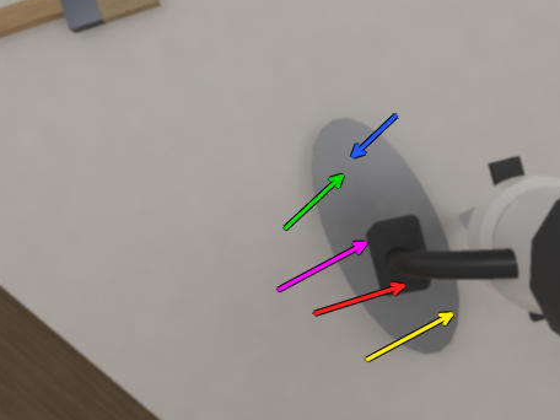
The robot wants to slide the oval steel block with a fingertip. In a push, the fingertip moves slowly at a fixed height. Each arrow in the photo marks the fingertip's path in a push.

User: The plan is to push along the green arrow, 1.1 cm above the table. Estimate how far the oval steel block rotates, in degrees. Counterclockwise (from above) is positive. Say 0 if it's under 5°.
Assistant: -17
